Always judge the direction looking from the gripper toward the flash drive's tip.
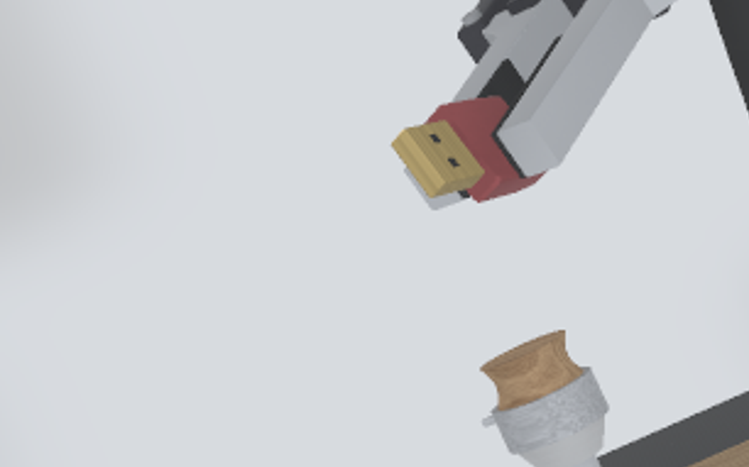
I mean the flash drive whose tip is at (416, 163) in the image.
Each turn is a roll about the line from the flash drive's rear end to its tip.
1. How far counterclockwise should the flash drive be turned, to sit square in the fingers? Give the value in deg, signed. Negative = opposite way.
+22.6
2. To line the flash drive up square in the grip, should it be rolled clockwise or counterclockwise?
Counterclockwise
